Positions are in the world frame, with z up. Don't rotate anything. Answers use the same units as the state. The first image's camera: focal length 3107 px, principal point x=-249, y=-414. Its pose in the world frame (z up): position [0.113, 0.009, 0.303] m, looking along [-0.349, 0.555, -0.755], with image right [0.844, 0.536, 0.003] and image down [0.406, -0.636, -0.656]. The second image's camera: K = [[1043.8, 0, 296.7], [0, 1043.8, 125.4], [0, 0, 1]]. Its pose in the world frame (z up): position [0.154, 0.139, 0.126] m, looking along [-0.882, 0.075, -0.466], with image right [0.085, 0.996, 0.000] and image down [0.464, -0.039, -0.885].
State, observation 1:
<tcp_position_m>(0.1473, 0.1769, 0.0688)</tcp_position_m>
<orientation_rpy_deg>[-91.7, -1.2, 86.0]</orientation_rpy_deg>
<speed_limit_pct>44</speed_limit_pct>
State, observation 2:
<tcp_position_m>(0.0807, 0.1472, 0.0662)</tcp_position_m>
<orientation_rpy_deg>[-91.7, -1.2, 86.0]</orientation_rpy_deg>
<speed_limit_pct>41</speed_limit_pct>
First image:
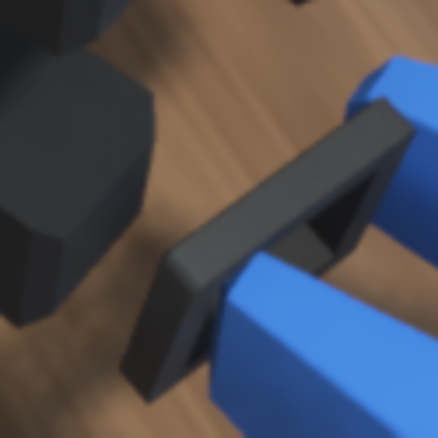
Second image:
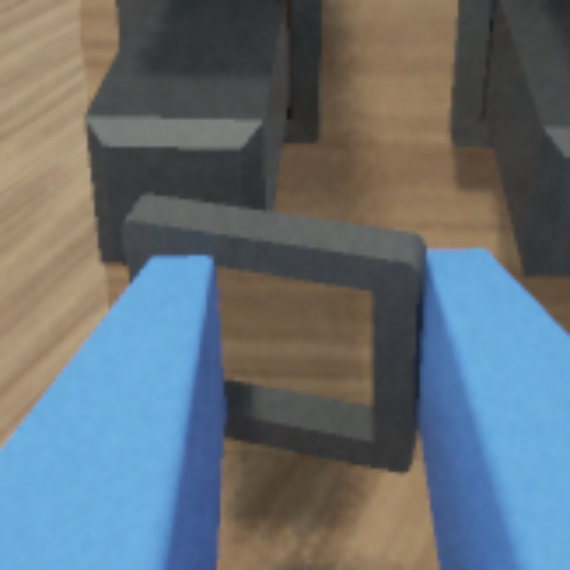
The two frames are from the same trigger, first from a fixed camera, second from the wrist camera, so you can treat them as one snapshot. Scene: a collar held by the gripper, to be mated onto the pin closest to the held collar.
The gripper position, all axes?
(0.0807, 0.1472, 0.0662)

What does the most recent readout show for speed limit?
41%

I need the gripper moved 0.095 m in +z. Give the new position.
(0.0807, 0.1472, 0.1612)
